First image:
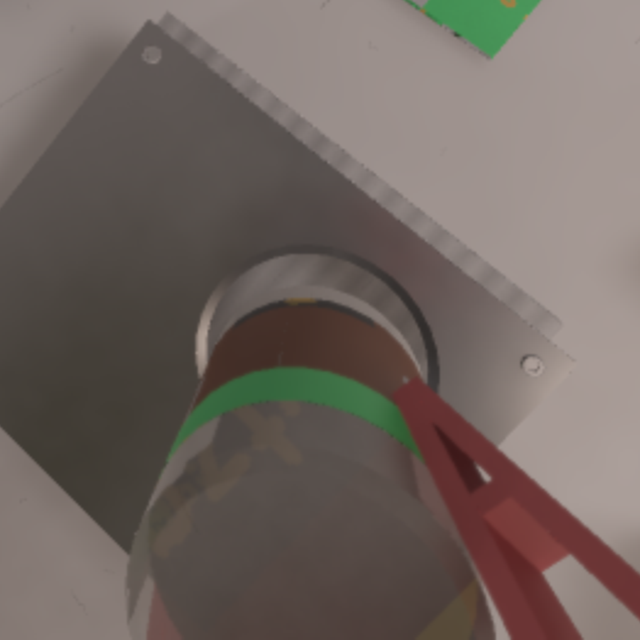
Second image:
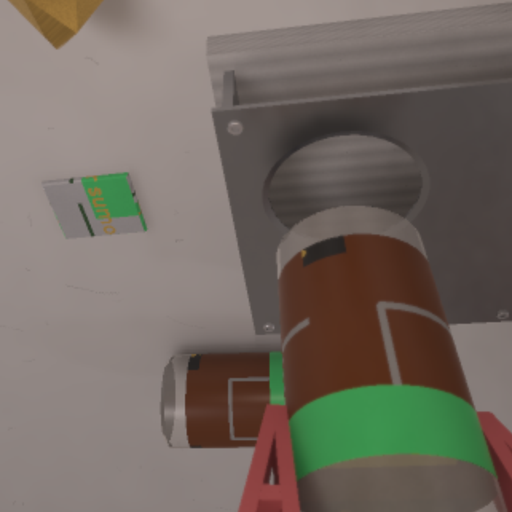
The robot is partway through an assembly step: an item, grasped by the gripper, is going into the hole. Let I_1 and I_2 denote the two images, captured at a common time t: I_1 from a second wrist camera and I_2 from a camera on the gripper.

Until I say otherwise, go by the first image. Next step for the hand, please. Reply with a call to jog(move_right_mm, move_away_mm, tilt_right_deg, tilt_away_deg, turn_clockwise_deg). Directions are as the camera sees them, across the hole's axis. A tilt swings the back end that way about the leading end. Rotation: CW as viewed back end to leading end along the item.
jog(-0.4, 2.0, 0, 0, 0)
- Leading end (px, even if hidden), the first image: [313, 386]
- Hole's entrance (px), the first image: [312, 362]
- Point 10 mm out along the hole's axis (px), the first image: [312, 379]
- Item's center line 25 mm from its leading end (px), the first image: [310, 444]
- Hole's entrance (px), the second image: [344, 195]
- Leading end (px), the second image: [347, 249]
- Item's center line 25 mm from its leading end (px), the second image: [363, 336]
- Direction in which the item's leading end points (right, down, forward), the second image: [0.02, -0.63, 0.77]
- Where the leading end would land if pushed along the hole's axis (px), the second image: [338, 197]
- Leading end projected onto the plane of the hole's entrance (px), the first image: [315, 352]
